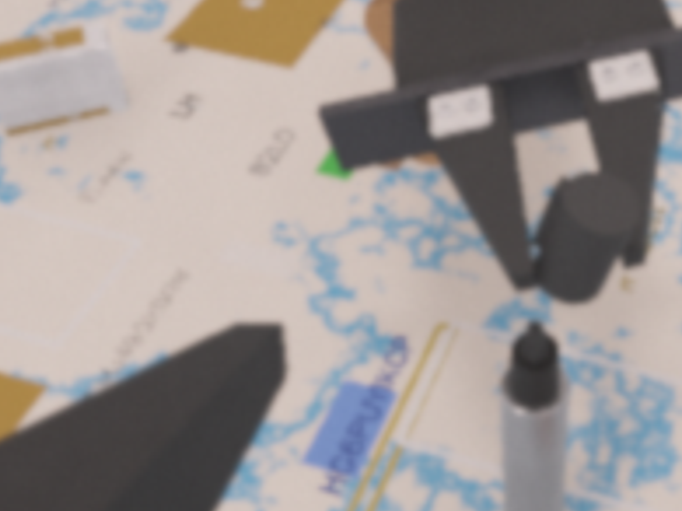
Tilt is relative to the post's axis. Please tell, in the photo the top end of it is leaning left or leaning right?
right

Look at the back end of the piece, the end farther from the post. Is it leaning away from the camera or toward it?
Toward it

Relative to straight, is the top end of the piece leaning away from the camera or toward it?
It leans 4 degrees toward the camera.

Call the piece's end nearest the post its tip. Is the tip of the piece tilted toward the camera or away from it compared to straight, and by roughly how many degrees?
Away from the camera, 4°

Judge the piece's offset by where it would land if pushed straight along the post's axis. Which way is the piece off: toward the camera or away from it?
Away from the camera, 8.3 mm.

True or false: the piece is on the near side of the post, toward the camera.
False

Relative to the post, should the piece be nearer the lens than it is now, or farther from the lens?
Nearer

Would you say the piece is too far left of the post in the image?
No

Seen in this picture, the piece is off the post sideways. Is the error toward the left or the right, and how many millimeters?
Toward the right, 8.1 mm

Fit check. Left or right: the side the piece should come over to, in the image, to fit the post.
Left
